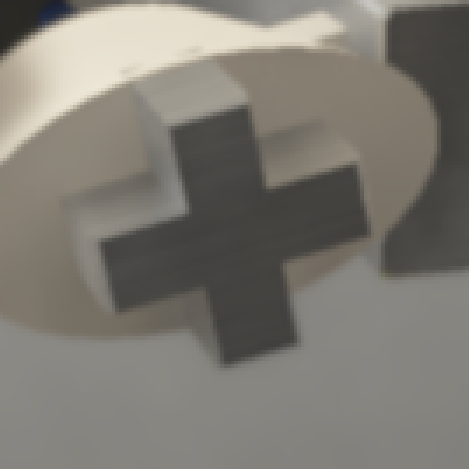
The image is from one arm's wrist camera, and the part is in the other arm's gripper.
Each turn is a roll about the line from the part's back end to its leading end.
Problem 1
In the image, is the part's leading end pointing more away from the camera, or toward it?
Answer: Toward
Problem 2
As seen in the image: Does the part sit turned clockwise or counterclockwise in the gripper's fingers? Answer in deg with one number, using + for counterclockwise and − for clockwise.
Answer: 11
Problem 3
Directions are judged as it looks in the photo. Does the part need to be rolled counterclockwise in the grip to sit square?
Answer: No
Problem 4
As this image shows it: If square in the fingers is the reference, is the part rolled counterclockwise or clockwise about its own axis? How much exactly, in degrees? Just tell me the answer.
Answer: 11° counterclockwise
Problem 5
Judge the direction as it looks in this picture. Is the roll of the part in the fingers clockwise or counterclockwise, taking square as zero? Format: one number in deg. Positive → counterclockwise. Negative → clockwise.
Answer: 11
